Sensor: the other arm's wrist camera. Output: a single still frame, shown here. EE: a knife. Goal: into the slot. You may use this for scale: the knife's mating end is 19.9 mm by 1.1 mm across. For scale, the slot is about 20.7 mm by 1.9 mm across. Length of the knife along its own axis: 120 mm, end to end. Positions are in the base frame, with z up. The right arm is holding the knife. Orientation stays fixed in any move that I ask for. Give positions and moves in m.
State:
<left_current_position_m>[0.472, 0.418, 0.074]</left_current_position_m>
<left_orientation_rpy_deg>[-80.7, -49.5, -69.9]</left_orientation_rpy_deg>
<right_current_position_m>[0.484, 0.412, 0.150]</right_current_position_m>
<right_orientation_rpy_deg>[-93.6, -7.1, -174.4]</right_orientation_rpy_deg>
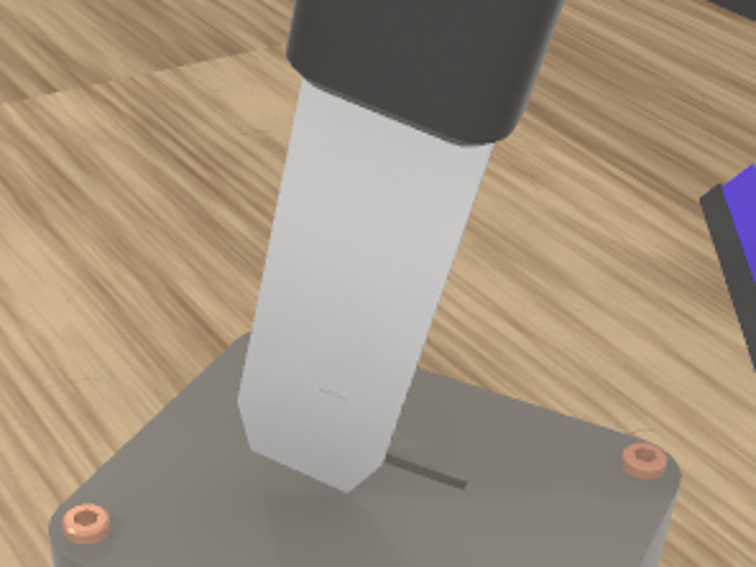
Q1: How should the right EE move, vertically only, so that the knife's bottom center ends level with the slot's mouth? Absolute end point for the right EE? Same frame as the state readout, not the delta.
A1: [0.484, 0.412, 0.148]
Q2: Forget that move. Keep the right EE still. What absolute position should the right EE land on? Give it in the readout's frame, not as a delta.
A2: [0.484, 0.412, 0.150]
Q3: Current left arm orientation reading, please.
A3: [-80.7, -49.5, -69.9]
